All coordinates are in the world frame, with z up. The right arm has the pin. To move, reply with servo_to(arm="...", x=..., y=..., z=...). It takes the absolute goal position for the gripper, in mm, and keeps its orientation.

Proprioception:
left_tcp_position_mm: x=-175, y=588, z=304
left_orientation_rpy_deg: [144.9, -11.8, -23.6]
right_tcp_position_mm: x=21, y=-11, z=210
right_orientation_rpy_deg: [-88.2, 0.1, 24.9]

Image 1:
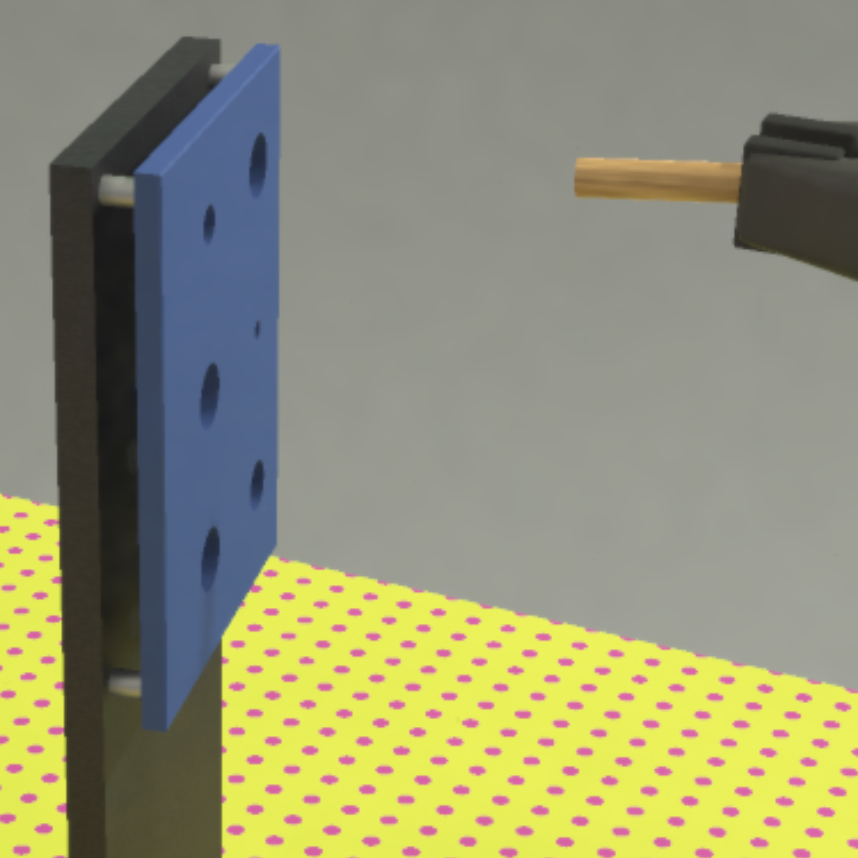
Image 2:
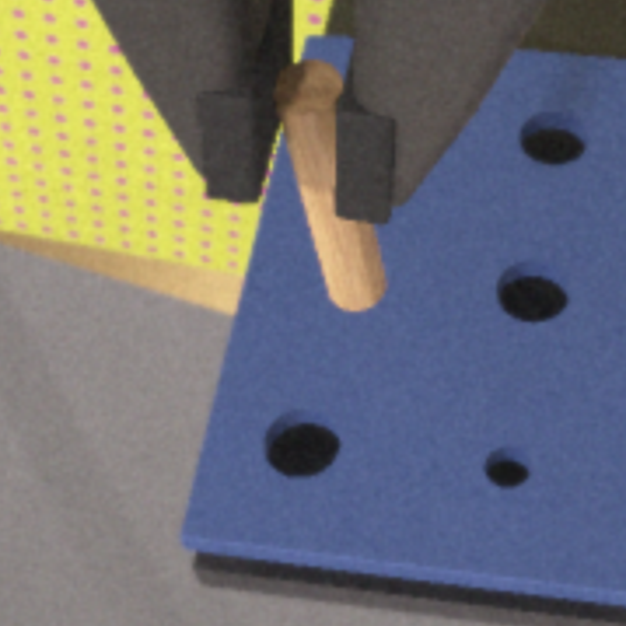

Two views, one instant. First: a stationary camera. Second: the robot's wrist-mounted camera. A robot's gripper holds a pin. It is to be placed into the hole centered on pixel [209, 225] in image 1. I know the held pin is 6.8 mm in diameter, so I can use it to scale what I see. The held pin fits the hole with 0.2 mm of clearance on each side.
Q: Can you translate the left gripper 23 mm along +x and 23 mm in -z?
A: servo_to(arm="left", x=-152, y=588, z=281)
